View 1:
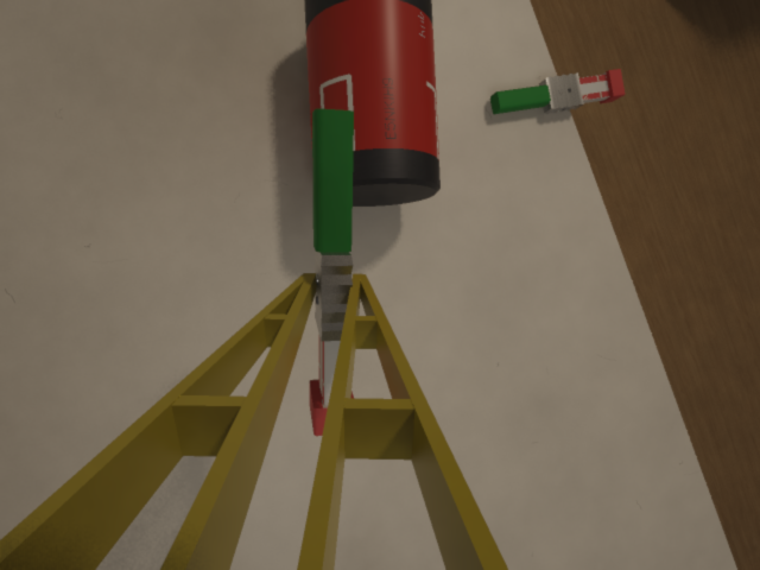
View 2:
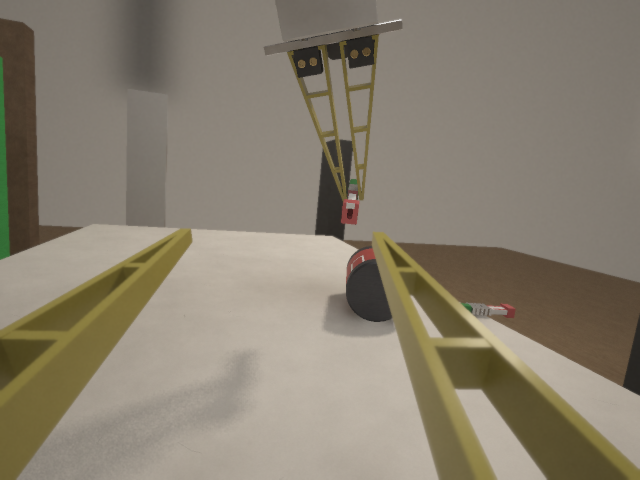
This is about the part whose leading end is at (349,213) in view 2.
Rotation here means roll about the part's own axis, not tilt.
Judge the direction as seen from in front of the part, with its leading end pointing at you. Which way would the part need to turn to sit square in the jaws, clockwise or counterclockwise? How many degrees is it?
Counterclockwise, 13°

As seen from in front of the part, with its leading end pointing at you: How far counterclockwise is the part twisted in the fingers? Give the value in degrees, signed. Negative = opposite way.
-13
